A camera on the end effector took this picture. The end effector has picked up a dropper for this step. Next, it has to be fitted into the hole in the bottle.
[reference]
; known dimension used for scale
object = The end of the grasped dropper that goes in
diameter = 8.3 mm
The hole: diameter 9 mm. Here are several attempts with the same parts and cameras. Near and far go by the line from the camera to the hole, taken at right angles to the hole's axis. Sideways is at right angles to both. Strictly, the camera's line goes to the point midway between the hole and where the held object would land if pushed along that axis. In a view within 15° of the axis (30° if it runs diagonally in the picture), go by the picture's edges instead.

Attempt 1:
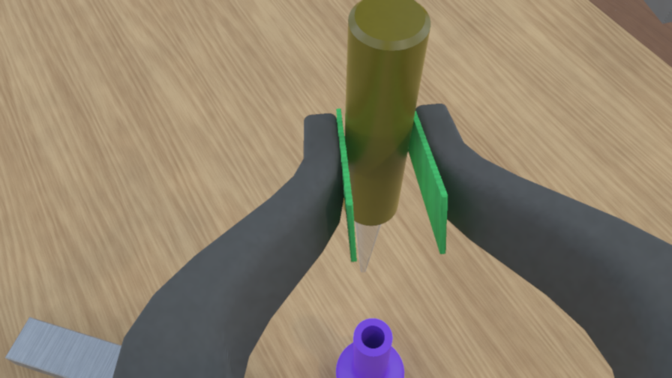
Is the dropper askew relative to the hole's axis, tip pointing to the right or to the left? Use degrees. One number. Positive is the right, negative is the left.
-2
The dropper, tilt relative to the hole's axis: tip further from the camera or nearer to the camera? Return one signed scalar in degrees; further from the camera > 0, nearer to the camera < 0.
0
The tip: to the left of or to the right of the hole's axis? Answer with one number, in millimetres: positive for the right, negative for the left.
-4.5
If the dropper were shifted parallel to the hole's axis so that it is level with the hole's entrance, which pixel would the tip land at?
[360, 337]

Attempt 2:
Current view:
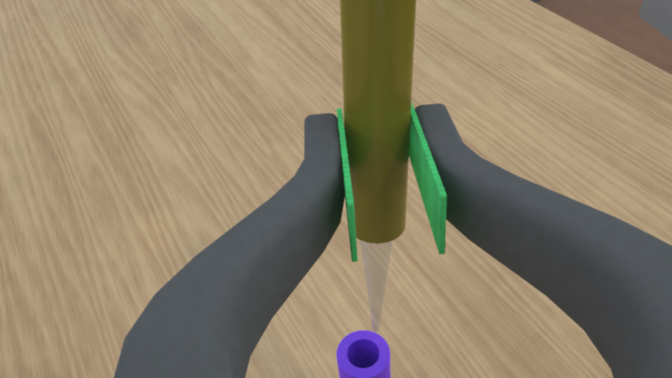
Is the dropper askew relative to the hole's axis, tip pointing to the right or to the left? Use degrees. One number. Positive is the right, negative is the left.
-2
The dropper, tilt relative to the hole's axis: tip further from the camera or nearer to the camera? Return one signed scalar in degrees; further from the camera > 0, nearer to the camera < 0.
-5
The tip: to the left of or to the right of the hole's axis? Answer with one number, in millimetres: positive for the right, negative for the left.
3.8
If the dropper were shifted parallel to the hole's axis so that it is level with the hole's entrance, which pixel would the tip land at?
[376, 344]

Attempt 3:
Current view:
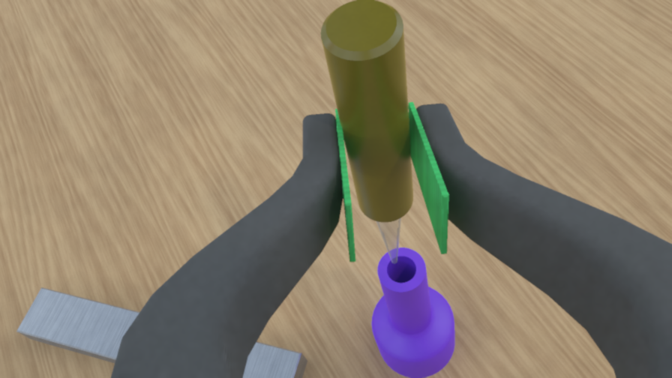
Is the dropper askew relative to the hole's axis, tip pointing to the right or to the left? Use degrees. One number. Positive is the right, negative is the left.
-2
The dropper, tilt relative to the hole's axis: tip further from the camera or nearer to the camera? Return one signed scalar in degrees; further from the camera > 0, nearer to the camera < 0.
3
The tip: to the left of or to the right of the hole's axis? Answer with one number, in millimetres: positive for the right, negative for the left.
-1.5
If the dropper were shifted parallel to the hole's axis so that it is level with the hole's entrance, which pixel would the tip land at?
[396, 271]

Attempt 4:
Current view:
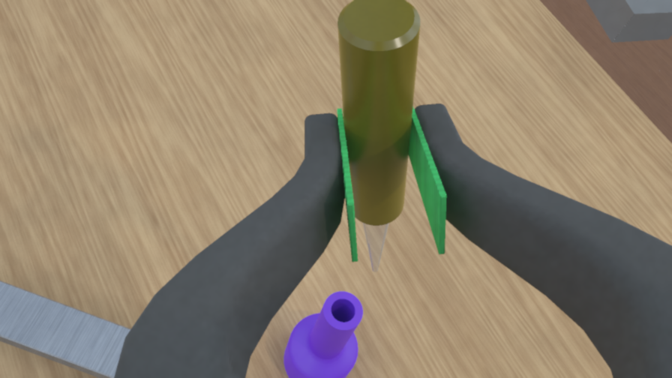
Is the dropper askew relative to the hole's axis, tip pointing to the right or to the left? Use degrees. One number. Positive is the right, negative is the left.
12
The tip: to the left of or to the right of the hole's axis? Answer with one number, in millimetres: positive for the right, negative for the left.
2.6
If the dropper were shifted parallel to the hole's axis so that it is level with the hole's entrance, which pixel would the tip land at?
[344, 322]

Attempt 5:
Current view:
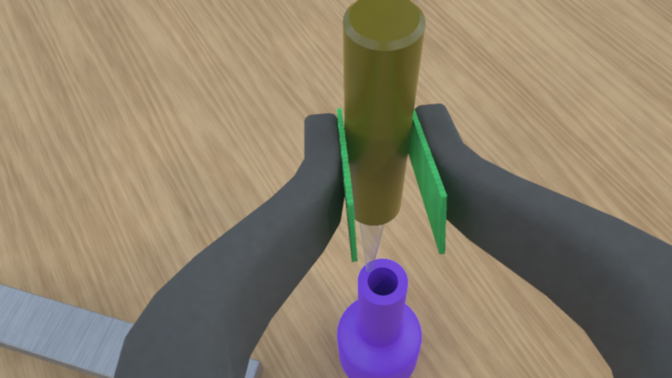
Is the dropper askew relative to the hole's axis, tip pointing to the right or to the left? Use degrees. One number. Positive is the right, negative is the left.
-1
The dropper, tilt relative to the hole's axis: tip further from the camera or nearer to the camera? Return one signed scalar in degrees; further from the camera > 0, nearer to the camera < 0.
0
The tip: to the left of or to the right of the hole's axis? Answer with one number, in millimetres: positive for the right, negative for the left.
-4.1
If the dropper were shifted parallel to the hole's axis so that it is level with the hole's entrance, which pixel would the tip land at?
[369, 272]
